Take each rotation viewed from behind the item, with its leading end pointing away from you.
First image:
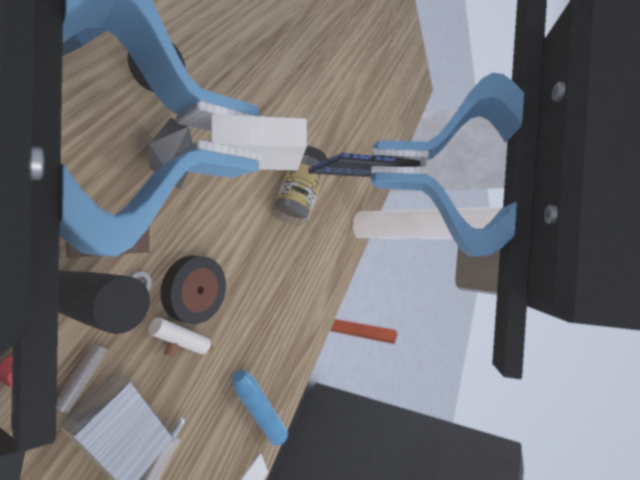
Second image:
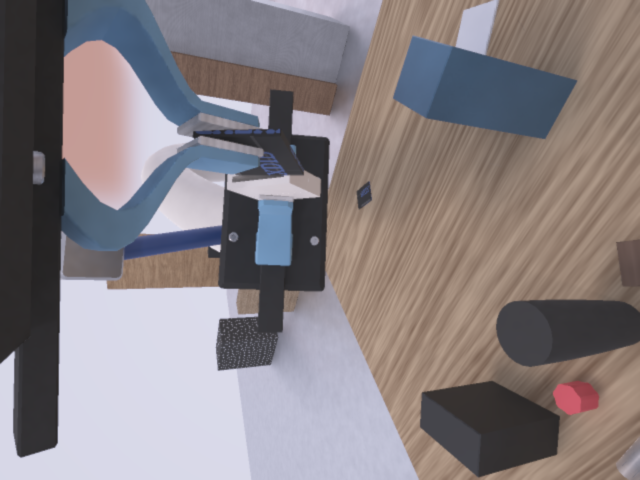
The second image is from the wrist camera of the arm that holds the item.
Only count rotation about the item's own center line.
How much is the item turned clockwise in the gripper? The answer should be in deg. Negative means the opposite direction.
2
